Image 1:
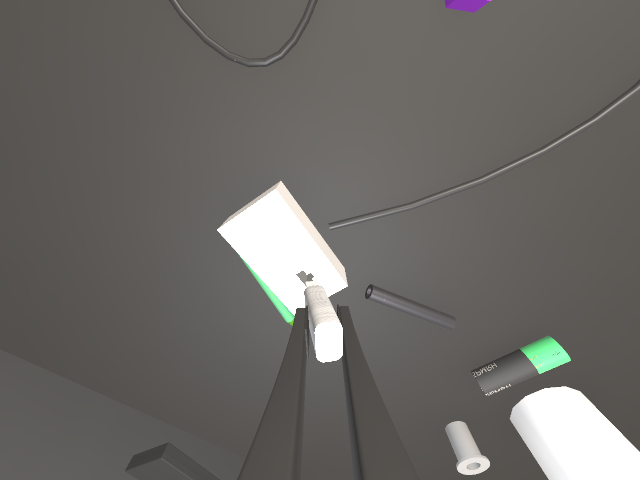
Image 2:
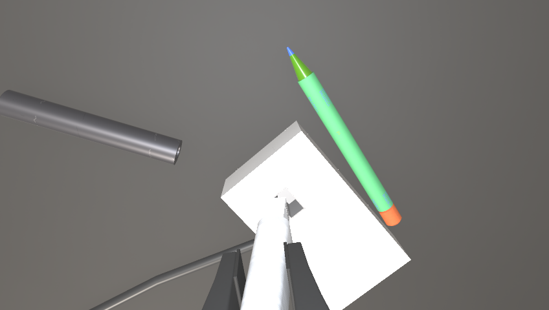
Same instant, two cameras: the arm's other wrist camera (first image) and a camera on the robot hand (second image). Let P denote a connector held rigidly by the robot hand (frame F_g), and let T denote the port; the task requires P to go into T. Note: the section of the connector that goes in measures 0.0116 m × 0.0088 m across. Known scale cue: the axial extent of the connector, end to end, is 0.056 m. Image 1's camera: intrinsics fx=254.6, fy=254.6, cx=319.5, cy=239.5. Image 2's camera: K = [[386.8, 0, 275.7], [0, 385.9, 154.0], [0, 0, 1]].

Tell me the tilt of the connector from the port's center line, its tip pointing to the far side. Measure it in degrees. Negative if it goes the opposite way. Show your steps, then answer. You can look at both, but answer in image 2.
If it were straight, the connector would be seen about 24° from end-on
It's seen about 38° from end-on
Its back end leans 38 - 24 = 14° to the far side, so its tip points to the near side
Answer: -14
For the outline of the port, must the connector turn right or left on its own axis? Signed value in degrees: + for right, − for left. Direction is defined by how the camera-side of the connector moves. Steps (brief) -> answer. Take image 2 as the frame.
Across its tip, its midline runs from [268, 209] to [290, 208]
Matched to the port, that would run from [271, 214] to [288, 203]
So it's rolled about 32° right
Answer: -32
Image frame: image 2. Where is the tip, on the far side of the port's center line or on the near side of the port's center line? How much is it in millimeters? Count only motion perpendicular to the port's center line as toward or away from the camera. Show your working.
Image 2: tip at [279, 209], port at [288, 203]
Image 1: tip at [311, 290], port at [305, 278]
Let g be the gap along the axis, d the offset away from image 2's camera, and s the offset to the right in image 2
s ≈ -4.0 mm
In image 2 it looks 1.7 mm out along the axis: 0.39 g + 0.92 d + 0.03 s = 1.7
In image 1 it looks 6.9 mm out along the axis: 0.55 g - 0.83 d + 0.09 s = 6.9
Solving: g = 9.9 mm, d = -2.2 mm
Answer: Near side, 2.2 mm
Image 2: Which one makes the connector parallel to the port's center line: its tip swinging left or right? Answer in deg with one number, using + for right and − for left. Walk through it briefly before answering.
Tip at [279, 209]
30 mm back along its center line: [271, 265]
If it were straight, that would be at [283, 246]
The difference has a component of 14.8 px left
At about 3.09 px/mm, that's 14.8 / 3.09 = 4.8 mm
Its back end leans asin(4.8 / 30) = 9° that way, so its tip points right
Answer: -9
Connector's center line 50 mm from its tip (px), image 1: [326, 334]
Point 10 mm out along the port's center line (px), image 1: [304, 287]
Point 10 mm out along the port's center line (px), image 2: [290, 213]
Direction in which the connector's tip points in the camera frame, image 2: [0.09, -0.49, 0.86]
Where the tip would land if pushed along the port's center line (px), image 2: [278, 199]
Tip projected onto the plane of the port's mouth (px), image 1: [311, 281]
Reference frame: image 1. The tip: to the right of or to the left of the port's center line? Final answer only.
Right
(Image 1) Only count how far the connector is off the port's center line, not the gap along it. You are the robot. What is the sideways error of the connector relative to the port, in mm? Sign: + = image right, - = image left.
+4.1 mm
